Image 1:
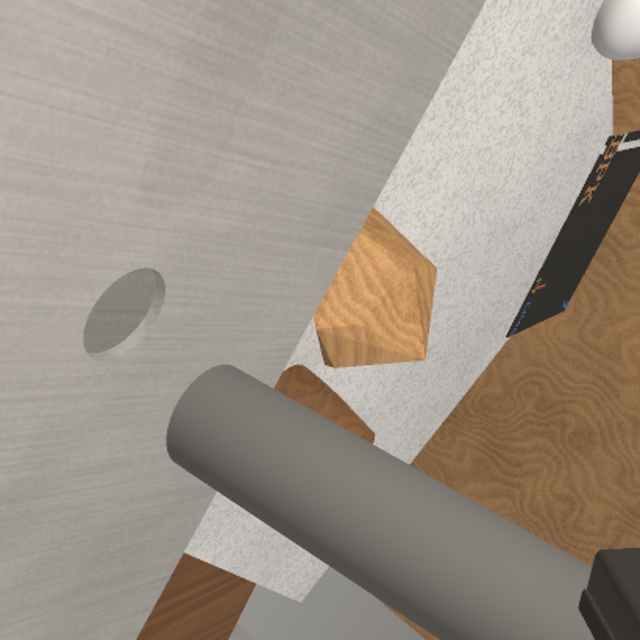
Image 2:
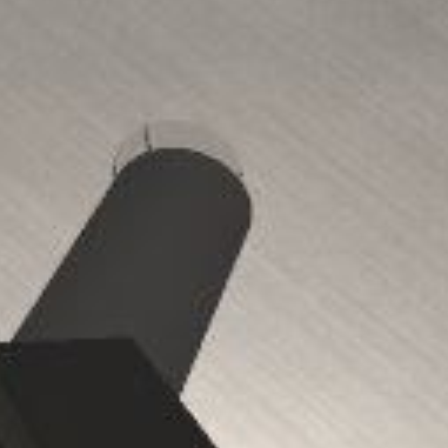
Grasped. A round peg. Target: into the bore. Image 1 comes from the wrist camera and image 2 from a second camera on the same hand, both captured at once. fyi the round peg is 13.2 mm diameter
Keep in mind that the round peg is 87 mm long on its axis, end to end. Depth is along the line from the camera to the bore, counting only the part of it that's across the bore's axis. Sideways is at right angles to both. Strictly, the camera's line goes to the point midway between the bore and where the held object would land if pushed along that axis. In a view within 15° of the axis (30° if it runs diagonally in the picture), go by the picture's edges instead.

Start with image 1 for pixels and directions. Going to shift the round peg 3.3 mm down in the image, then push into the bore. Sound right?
Not yet. That move goes the wrong way. Tilt the round peg's back end 7 deg down in the image and 7 deg farther from the camera, pivoting on its tip. Shift the round peg 3.3 mm up in the image. Then slide it straight in.
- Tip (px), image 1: (206,415)
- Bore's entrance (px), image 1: (125,315)
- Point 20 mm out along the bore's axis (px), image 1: (238,404)
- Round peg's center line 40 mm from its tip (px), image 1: (512,603)
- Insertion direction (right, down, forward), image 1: [-0.69, -0.53, 0.50]
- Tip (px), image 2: (179,205)
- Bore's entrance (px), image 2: (176,175)
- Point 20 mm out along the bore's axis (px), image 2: (145,224)
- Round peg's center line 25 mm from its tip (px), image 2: (119,320)
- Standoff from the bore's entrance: 17.5 mm
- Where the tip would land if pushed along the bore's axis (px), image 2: (204,163)
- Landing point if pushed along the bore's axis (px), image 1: (109,336)
